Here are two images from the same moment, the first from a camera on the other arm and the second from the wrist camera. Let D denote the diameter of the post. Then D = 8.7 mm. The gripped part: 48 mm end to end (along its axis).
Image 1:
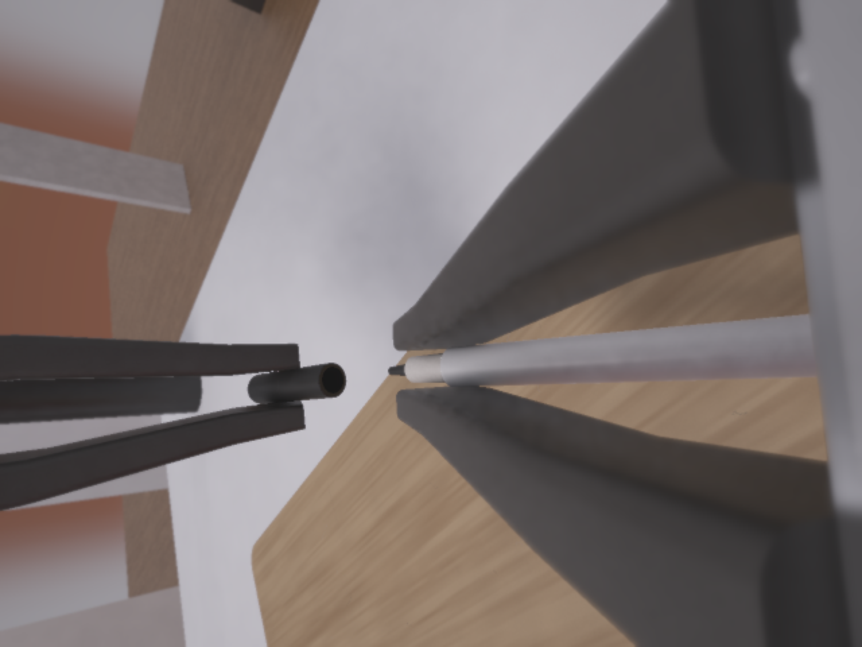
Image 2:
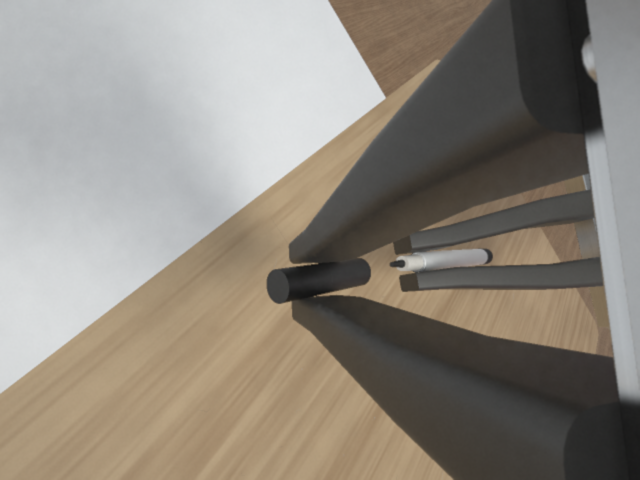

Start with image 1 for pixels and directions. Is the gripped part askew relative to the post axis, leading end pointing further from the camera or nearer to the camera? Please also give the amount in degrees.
nearer, 1°
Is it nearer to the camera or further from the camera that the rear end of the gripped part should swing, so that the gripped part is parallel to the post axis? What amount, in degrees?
nearer, 1°
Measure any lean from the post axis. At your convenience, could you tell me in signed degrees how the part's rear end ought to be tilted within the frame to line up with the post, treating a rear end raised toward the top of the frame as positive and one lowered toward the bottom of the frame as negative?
+3°
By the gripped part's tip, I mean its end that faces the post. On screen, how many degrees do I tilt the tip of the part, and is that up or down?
3°, down
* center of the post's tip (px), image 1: [390, 370]
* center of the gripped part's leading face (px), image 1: [333, 380]
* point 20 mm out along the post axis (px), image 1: [349, 373]
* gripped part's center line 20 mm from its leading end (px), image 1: [300, 384]
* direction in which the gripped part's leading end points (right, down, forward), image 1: [0.74, -0.15, -0.66]
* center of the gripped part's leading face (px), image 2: [360, 271]
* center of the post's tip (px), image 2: [391, 264]
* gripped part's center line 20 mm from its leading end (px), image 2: [330, 277]
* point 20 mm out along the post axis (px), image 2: [367, 266]
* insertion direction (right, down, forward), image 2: [0.68, 0.00, 0.73]
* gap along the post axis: 28 mm
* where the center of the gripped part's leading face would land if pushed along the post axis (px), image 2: [394, 268]
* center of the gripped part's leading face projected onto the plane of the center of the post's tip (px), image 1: [388, 377]
